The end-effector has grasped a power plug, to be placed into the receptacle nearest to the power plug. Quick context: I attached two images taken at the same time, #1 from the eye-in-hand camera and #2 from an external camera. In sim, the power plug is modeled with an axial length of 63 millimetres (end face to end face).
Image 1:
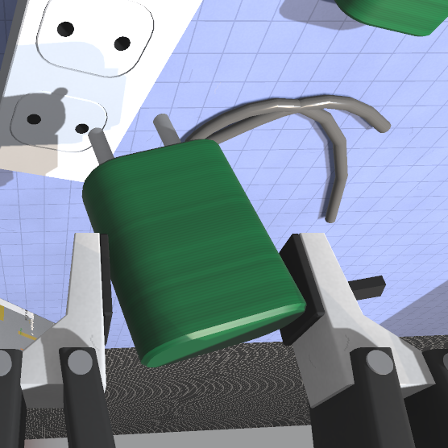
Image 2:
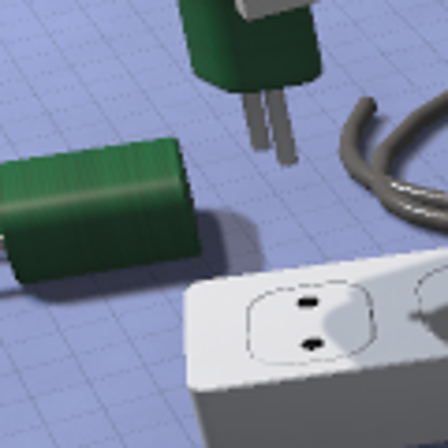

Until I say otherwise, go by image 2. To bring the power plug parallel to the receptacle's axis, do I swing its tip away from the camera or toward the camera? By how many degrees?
Away, 14 degrees
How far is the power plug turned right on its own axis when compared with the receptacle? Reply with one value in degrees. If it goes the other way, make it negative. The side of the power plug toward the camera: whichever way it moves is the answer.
18
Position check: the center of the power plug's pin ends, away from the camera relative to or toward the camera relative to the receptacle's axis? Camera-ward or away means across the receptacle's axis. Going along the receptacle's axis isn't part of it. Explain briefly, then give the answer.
Image 2: tip at (275, 157), receptacle at (310, 322)
Image 1: tip at (127, 124), receptacle at (94, 36)
Let g be the gap along the axis, d the offset away from image 2's camera, and s the offset to the right in image 2
s ≈ 0.4 mm
In image 2 it looks 35.4 mm out along the axis: 0.88 g + 0.48 d = 35.4
In image 1 it looks 5.7 mm across the axis (right is positive): 0.91 d - 0.41 s = 5.7
Solving: g = 36.7 mm, d = 6.4 mm
Answer: Away
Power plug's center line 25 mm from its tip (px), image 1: (160, 198)
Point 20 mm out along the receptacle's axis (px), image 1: (100, 79)
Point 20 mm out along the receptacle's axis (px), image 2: (292, 241)
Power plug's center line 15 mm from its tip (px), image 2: (260, 85)
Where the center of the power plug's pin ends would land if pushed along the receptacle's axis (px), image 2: (309, 308)
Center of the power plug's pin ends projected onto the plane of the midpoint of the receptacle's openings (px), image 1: (113, 41)
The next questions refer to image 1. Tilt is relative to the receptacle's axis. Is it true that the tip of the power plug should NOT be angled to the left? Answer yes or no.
yes
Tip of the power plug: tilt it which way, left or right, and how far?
12° to the right
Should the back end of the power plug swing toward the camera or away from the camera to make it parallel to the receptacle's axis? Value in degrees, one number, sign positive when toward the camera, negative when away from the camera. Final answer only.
7
